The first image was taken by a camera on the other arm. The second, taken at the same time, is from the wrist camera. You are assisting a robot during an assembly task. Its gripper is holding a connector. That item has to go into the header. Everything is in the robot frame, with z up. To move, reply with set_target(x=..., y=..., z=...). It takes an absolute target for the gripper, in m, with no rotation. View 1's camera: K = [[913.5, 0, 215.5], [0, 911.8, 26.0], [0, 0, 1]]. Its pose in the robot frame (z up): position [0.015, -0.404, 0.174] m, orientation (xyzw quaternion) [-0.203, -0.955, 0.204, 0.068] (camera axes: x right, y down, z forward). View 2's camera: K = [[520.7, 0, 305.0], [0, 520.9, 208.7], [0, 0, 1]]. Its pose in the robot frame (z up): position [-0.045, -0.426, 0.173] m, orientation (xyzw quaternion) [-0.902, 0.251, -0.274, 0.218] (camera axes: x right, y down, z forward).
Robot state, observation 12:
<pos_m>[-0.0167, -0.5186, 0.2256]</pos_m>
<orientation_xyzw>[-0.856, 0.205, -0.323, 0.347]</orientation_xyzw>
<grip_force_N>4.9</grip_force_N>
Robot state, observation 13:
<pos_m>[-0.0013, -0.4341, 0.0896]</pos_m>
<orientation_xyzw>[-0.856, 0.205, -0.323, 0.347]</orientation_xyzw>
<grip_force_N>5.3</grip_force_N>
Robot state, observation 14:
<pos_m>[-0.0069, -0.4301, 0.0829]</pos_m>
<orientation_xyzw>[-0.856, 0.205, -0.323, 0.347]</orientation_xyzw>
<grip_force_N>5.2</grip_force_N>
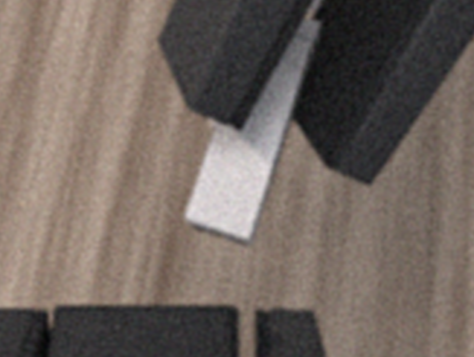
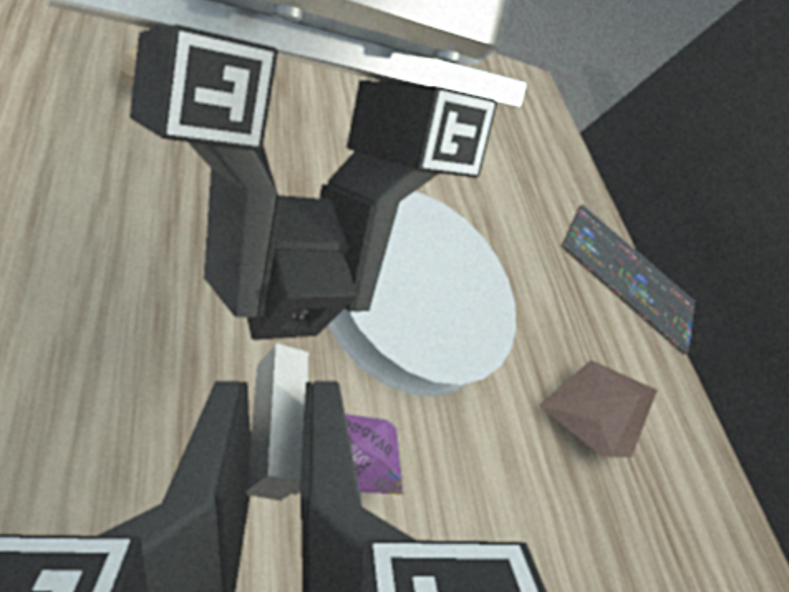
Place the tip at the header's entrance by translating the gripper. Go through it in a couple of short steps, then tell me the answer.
Now at [-0.0069, -0.4301, 0.0829]
Move by [0.0089, 0.0040, -0.0002]
x: -0.0069 + 0.0089 = 0.0020
y: -0.4301 + 0.0040 = -0.4261
z: 0.0829 - 0.0002 = 0.0827
Final answer: set_target(x=0.0020, y=-0.4261, z=0.0827)
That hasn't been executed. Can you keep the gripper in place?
set_target(x=-0.0069, y=-0.4301, z=0.0829)
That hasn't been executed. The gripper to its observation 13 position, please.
set_target(x=-0.0013, y=-0.4341, z=0.0896)
